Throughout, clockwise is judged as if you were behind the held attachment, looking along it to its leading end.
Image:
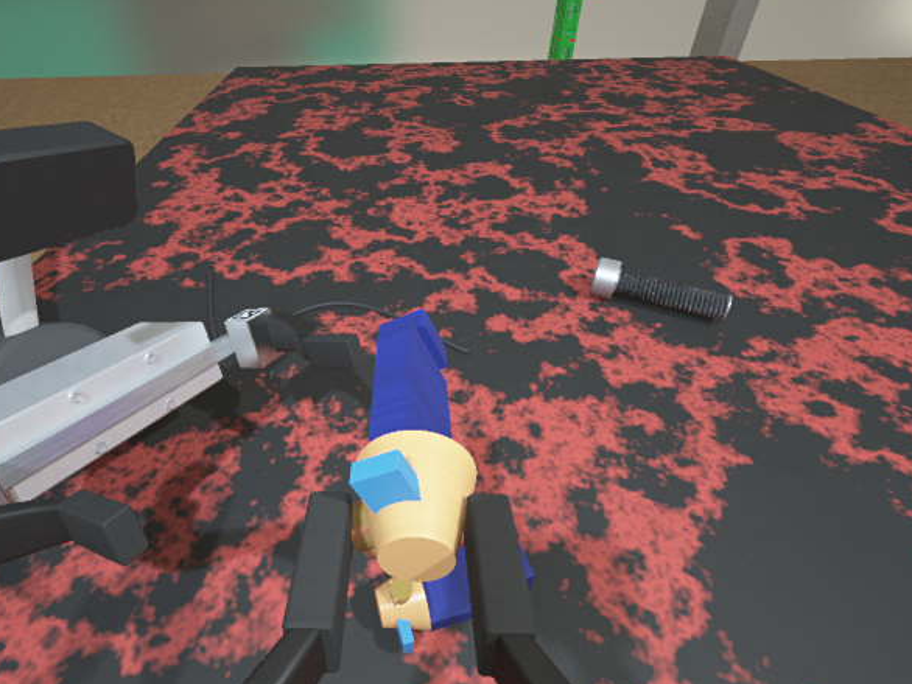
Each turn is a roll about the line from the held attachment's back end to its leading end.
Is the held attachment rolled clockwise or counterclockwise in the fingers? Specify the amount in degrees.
Counterclockwise, 25.6 degrees
